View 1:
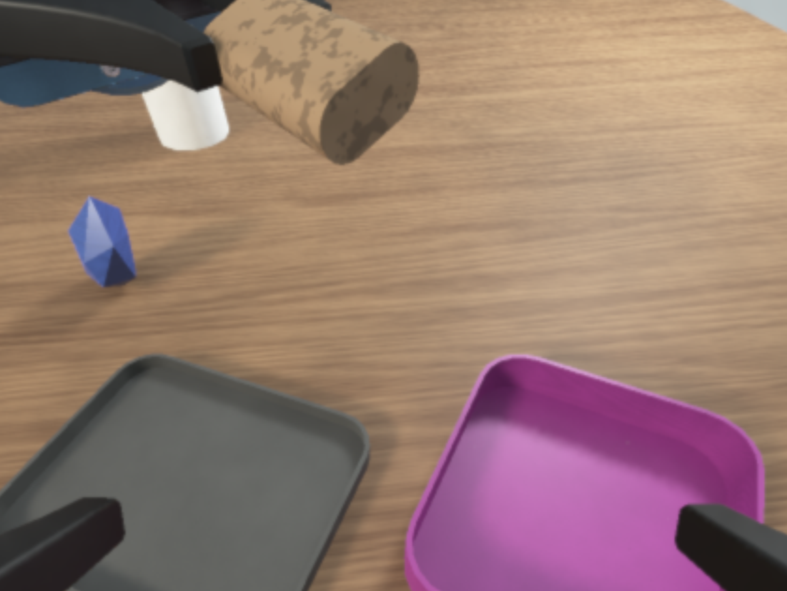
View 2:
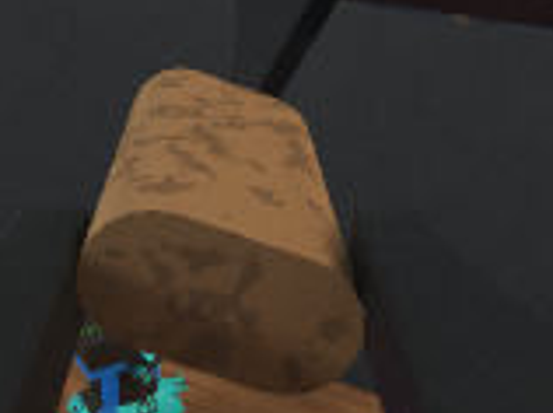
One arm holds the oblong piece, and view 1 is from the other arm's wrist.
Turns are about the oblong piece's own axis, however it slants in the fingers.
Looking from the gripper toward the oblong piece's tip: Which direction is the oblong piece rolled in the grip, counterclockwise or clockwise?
clockwise

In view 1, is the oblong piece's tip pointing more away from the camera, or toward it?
toward
